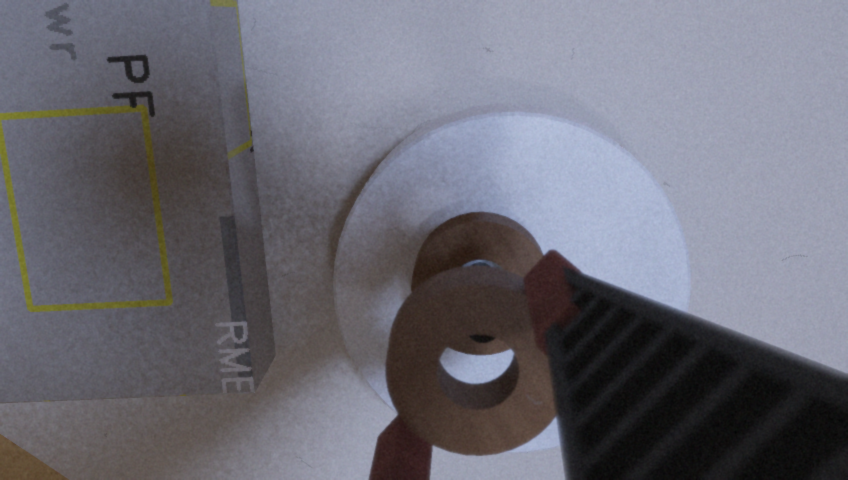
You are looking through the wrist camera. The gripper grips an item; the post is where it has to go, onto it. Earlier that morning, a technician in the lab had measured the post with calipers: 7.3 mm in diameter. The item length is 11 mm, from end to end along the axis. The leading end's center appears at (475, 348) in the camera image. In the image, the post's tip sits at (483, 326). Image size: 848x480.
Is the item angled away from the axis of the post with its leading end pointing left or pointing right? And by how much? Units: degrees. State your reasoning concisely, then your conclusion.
Leading end at (475, 348)
10 mm back along its center line: (477, 370)
If it were straight, that would be at (476, 368)
The difference has a component of 1.3 px right
At about 5.66 px/mm, that's 1.3 / 5.66 = 0.2 mm
Its tail end leans asin(0.2 / 10) = 1° that way, so its leading end points left
So: 1 degree left
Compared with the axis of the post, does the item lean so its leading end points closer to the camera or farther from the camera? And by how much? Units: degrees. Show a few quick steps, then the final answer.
If it were straight, the item would be seen about 21° from end-on
It's seen about 23° from end-on
Its tail end leans 23 - 21 = 2° farther from the camera, so its leading end points closer to the camera
So: 2 degrees closer
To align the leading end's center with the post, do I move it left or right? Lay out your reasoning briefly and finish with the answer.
Leading end at (475, 348), post at (483, 326)
Gap along the axis ≈ 16.6 mm
Pushed straight on, it lands at (474, 319)
Its miss has a component of 8.0 px left
Scale that way ≈ 4.87 px/mm
Offset = 8.0 / 4.87 = 1.6 mm
So: Right
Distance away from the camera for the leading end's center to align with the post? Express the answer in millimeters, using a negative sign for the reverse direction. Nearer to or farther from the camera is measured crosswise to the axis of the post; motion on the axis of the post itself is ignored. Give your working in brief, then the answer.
Leading end at (475, 348), post at (483, 326)
Gap along the axis ≈ 16.6 mm
Pushed straight on, it lands at (474, 319)
Its miss has a component of 7.2 px closer to the camera
Scale that way ≈ 4.62 px/mm
Offset = 7.2 / 4.62 = 1.6 mm
So: 1.6
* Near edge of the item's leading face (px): (471, 265)
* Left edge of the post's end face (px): (465, 327)
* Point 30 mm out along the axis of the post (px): (486, 383)
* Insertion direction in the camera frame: [0.04, -0.24, 0.97]
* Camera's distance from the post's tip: 18.8 cm
